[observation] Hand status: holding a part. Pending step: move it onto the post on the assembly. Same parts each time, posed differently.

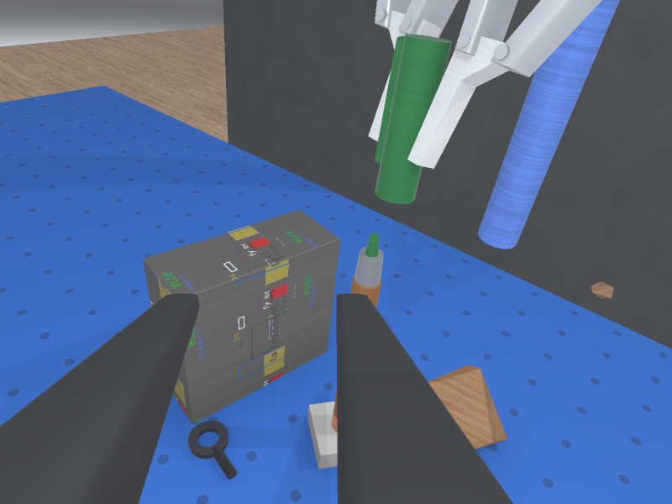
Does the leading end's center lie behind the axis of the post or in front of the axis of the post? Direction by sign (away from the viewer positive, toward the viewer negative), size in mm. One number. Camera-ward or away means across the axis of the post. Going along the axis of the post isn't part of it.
-2.0
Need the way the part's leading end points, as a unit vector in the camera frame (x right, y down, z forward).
[-0.13, 0.85, 0.51]
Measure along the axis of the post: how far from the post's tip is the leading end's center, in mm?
20.9 mm

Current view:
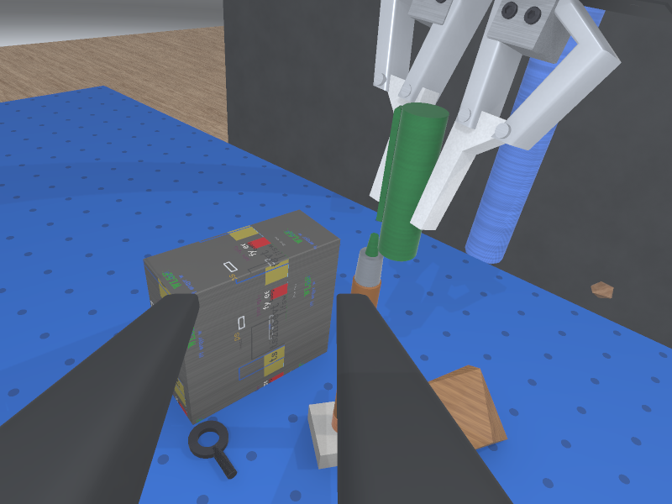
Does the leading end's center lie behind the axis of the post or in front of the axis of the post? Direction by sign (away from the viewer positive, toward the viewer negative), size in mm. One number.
-9.7
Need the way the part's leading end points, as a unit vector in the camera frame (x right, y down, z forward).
[-0.09, 0.82, 0.57]
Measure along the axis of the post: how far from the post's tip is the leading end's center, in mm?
0.6 mm
